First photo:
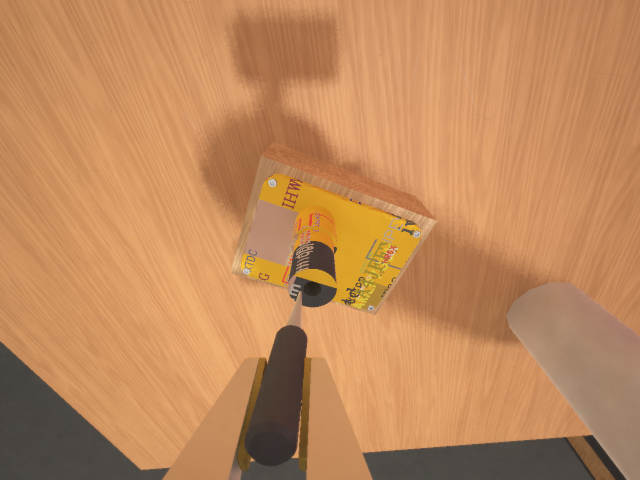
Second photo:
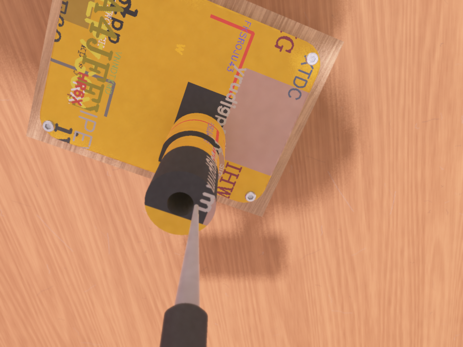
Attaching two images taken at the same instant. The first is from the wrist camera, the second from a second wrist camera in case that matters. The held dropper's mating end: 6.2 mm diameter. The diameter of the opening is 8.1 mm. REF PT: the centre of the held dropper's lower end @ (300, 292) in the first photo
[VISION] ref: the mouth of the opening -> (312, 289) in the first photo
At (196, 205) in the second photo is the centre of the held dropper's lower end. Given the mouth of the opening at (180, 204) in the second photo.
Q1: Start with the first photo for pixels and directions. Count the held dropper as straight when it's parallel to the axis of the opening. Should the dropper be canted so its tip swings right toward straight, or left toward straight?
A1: Left
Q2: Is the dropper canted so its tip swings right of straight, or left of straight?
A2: Right
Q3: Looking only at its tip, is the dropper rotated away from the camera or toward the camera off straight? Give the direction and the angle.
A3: Away from the camera, 16.9°
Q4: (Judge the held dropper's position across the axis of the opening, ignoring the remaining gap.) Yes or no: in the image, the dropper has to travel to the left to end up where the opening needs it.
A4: No
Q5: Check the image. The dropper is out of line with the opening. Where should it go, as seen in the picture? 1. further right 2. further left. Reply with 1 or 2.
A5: 1
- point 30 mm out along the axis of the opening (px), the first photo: (309, 345)
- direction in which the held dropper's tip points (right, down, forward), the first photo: [0.01, -0.22, 0.98]
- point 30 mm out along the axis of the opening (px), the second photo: (164, 263)
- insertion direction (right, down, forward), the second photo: [0.00, -0.37, 0.93]
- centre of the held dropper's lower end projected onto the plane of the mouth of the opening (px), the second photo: (196, 203)
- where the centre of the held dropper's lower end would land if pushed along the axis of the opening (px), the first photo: (301, 289)
